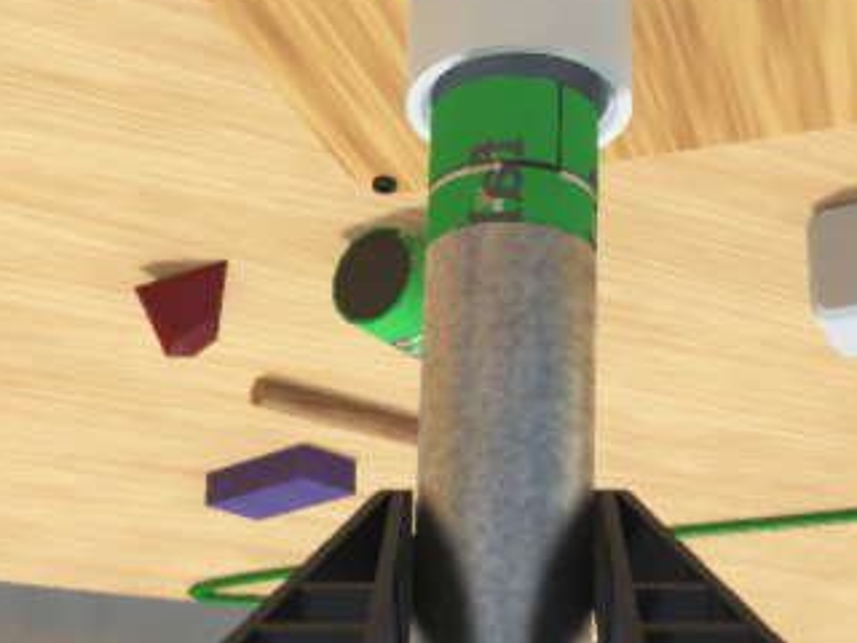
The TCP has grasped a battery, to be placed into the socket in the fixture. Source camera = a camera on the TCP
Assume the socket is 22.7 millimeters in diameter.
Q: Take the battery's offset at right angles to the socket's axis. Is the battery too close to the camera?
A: Yes.

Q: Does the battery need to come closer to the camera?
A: No.

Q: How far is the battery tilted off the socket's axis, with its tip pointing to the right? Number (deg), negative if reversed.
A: 1

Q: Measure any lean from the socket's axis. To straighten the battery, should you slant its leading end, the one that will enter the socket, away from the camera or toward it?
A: away

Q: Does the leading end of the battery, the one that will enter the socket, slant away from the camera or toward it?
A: toward

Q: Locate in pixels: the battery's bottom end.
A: (515, 118)

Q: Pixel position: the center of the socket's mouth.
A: (519, 110)

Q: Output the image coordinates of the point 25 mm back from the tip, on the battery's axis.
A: (510, 306)

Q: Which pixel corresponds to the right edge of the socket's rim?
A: (609, 109)

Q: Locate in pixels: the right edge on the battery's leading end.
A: (598, 119)

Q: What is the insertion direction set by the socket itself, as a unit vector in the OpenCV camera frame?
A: [0.00, -0.97, 0.25]

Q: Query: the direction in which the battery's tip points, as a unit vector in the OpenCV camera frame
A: [0.03, -0.98, 0.22]

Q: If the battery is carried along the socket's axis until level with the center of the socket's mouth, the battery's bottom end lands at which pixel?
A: (515, 104)

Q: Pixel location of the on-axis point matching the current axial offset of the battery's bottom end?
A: (519, 124)

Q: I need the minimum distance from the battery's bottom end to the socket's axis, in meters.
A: 0.0014
